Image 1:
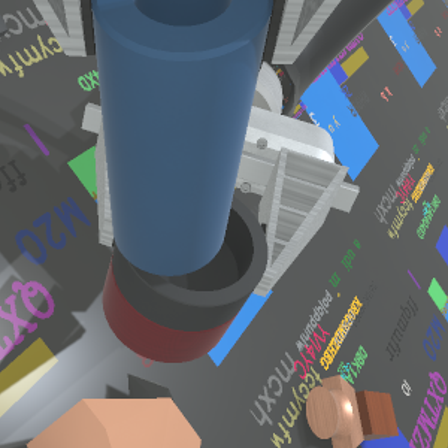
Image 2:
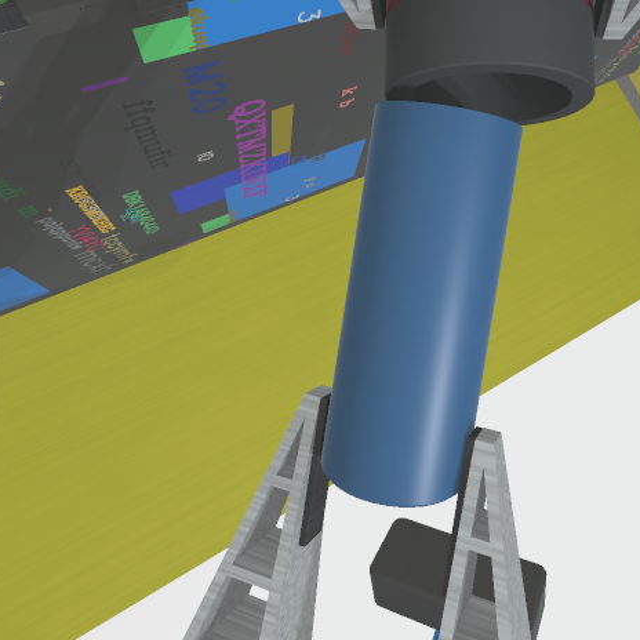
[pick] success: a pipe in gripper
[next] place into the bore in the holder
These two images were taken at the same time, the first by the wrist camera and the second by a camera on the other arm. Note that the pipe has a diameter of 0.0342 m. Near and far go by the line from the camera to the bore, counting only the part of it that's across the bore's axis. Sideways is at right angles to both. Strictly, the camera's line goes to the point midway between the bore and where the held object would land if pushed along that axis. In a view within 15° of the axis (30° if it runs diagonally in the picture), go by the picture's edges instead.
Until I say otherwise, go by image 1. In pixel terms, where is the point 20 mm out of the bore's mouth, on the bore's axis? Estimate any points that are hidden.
[213, 199]
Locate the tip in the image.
[168, 226]
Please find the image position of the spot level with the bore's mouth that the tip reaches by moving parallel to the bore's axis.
[166, 232]
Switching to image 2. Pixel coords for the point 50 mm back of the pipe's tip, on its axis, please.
[415, 331]
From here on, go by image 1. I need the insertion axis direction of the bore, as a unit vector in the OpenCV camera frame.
[-0.17, 0.52, 0.84]
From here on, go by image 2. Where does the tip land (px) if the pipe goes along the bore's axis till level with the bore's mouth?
[449, 103]
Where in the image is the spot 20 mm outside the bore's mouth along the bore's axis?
[489, 188]
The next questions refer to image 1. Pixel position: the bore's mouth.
[195, 238]
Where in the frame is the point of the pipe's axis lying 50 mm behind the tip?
[175, 113]
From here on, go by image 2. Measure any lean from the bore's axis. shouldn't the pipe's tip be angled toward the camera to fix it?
no
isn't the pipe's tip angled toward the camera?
yes
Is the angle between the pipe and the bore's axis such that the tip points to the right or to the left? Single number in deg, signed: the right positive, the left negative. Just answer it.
9
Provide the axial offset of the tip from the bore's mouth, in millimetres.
3.5 mm
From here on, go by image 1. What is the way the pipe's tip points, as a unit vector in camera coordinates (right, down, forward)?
[0.02, 0.47, 0.88]
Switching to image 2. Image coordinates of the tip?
[449, 118]
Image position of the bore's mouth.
[489, 101]
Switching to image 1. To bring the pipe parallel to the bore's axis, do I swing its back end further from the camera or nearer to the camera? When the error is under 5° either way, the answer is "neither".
further
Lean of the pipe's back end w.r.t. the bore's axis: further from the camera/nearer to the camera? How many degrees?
nearer, 7°
